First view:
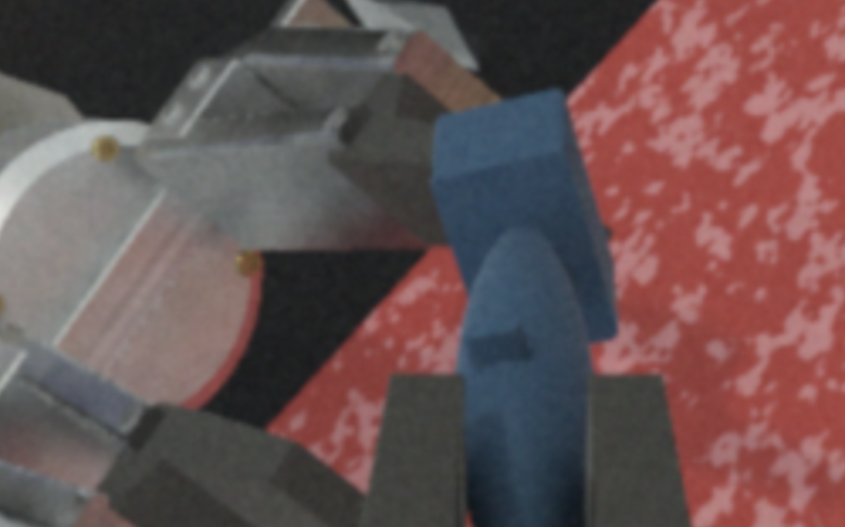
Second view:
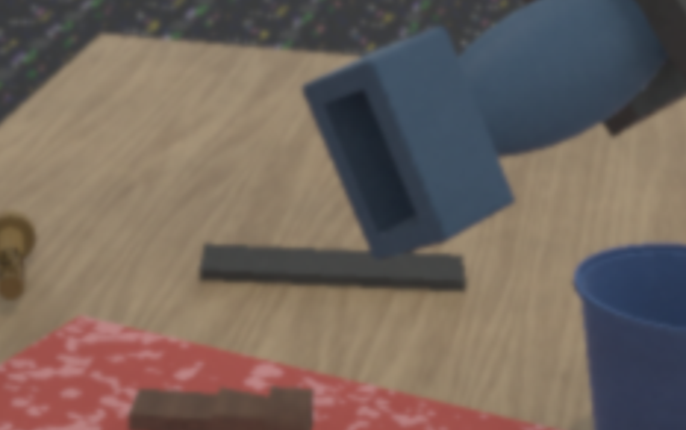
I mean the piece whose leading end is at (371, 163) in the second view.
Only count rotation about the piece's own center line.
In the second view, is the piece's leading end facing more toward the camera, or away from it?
toward

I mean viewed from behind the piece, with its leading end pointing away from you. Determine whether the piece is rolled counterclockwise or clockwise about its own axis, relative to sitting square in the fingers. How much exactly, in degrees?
counterclockwise, 15°

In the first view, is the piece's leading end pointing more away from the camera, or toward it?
away
